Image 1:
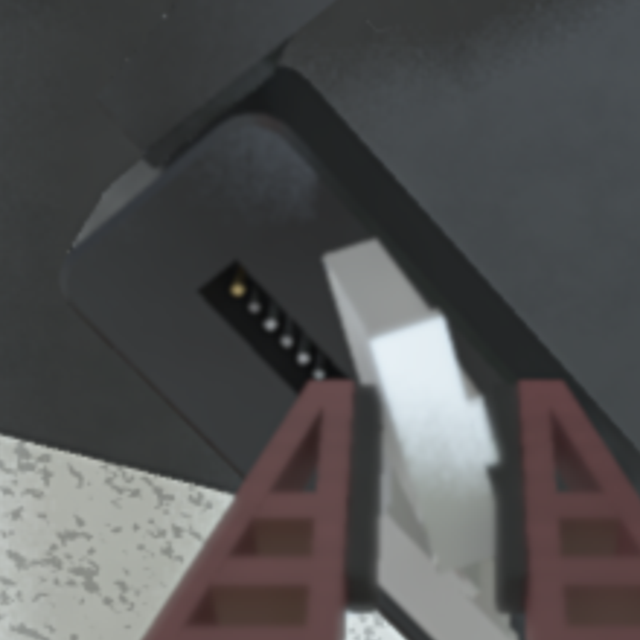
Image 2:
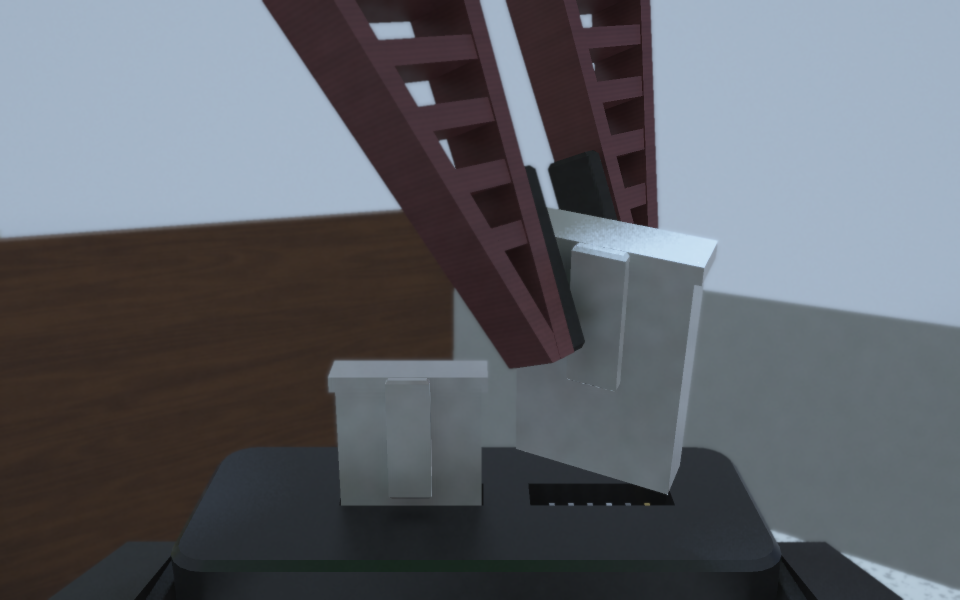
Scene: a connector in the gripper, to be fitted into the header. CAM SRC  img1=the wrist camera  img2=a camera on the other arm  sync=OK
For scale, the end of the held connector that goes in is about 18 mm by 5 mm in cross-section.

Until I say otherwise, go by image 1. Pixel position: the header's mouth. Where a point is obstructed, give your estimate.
(277,339)
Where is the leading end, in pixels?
(375,336)
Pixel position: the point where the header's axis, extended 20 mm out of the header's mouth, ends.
(255,435)
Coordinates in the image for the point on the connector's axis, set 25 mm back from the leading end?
(429,427)
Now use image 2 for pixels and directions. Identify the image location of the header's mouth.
(600,494)
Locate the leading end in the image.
(596,458)
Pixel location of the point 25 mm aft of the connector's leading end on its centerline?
(609,273)
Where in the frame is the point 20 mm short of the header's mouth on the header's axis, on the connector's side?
(606,352)
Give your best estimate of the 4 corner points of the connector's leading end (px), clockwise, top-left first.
(532,424), (679,467), (667,496), (516,450)
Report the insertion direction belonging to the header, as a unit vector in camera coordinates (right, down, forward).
[0.00, 0.95, 0.32]
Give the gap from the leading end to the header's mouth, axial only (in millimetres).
11.5 mm
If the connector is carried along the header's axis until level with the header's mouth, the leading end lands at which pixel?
(592,545)
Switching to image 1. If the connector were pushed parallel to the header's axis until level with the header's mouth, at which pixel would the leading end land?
(379,287)
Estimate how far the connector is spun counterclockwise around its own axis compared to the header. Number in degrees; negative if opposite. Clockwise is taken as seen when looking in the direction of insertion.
-25
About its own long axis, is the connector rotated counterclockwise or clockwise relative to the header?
Clockwise
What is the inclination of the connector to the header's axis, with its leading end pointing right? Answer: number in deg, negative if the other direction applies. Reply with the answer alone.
-10
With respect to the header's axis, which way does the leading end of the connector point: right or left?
Left
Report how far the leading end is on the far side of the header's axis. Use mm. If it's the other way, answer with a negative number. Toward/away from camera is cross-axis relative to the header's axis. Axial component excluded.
-7.5
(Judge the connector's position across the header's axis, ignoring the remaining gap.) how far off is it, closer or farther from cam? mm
closer, 7.5 mm
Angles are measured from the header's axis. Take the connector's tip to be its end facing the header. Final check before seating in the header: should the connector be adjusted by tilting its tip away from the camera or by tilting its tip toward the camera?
It should be adjusted by tilting its tip 10° toward the camera.
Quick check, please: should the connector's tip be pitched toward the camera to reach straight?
Yes
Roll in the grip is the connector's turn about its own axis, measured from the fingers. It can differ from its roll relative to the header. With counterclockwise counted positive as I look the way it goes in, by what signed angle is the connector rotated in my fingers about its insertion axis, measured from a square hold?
15°
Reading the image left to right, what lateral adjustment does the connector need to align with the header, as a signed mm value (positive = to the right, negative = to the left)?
-9.4 mm
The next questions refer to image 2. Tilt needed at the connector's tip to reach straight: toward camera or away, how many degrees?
Toward, 15°
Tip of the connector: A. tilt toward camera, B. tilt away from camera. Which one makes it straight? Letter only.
A
